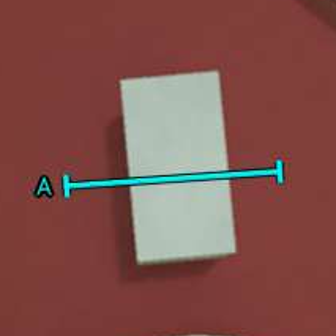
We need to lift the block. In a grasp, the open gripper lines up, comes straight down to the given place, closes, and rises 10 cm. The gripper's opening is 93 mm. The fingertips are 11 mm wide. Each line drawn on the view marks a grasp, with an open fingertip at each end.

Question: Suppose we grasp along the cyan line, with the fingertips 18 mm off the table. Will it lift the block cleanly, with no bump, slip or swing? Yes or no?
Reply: Yes
